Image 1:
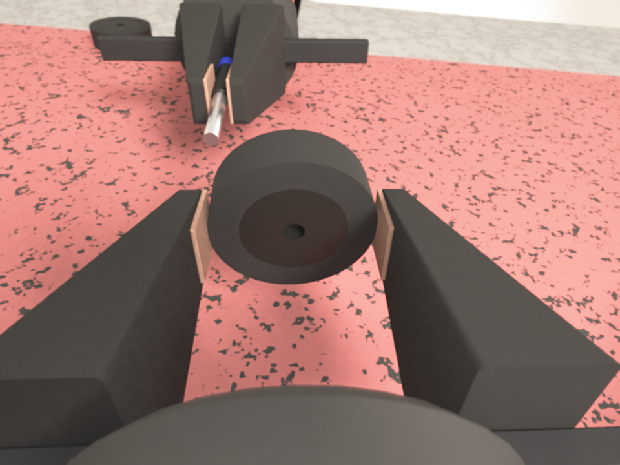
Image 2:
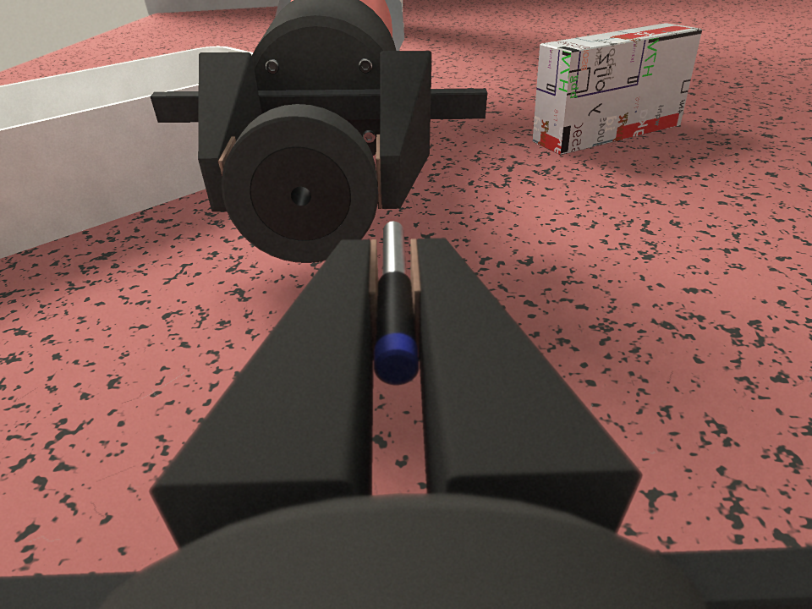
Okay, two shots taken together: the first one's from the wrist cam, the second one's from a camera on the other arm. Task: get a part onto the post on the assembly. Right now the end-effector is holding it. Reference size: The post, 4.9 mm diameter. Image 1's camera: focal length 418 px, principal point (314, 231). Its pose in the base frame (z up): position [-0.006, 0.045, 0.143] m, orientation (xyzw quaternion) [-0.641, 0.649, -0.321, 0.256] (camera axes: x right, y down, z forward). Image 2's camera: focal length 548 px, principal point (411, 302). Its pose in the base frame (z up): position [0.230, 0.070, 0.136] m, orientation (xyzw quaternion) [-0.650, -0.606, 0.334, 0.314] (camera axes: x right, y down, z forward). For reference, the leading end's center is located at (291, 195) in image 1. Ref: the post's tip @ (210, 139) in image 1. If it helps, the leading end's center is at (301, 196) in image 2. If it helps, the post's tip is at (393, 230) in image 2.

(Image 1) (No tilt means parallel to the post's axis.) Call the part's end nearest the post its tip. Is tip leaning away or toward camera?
away
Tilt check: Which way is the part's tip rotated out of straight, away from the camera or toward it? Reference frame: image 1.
The tip is rotated 2° away from the camera.
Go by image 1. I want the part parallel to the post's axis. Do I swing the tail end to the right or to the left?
left
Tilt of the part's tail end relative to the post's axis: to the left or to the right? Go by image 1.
right
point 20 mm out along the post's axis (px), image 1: (201, 179)
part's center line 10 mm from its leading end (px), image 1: (293, 220)
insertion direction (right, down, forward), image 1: [-0.04, -0.72, 0.69]
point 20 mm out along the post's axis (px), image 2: (392, 200)
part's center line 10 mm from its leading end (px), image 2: (303, 183)
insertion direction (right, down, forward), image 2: [0.04, 0.52, -0.86]
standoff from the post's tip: 26.6 mm
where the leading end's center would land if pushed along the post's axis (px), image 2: (285, 235)
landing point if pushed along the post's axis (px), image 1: (291, 141)
